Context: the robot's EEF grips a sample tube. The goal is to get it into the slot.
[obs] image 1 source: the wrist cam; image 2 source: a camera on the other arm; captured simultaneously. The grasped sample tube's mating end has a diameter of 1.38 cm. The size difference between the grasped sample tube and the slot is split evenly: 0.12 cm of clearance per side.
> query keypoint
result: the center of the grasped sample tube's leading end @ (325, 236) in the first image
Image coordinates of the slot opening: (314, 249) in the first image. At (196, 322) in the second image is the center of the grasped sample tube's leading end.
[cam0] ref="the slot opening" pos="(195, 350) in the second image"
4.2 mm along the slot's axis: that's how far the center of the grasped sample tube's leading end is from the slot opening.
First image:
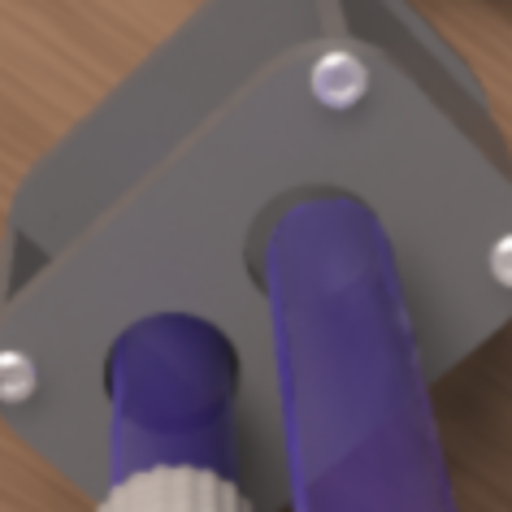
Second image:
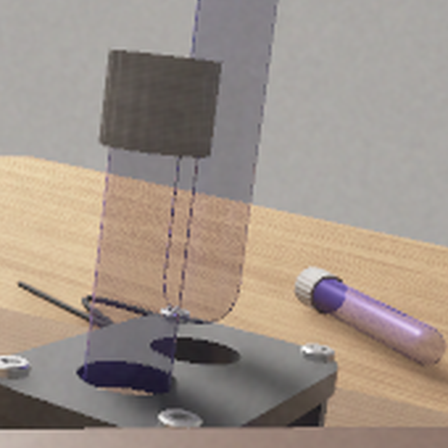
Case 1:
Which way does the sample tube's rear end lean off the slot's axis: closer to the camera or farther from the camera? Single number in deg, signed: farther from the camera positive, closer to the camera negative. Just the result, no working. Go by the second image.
0

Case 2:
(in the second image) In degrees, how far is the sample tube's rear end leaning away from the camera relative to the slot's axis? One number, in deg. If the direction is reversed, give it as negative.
0

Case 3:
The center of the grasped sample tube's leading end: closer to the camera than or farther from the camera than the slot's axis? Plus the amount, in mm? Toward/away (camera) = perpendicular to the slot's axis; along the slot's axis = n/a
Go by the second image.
farther, 3.5 mm

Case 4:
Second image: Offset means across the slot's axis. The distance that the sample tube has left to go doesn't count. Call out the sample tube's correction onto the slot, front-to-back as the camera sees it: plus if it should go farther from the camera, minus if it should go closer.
-3.5 mm
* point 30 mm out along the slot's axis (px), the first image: (335, 371)
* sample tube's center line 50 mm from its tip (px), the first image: (365, 461)
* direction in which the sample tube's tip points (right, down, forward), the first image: [-0.04, -0.49, 0.87]
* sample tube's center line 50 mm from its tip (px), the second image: (231, 44)
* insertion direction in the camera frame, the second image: [-0.12, 0.99, 0.12]
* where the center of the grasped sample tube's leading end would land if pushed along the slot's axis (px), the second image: (193, 344)
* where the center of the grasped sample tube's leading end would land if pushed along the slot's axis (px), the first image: (322, 221)

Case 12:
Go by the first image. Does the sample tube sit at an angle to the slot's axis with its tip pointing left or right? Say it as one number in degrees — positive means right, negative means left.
0
